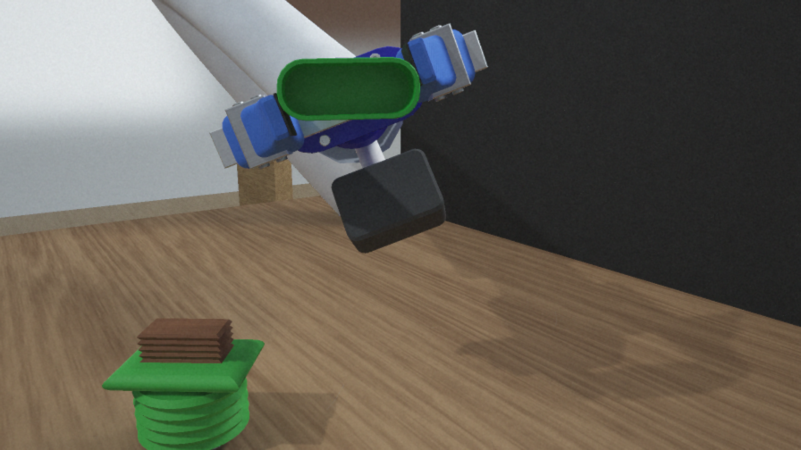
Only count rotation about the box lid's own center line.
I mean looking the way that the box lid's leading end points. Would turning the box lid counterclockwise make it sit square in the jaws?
no
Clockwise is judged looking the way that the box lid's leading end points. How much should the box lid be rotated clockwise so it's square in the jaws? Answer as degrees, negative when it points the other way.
+19
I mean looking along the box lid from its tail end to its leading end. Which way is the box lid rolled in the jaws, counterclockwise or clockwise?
counterclockwise
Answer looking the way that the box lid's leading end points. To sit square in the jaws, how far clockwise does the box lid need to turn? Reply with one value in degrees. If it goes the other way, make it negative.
+19
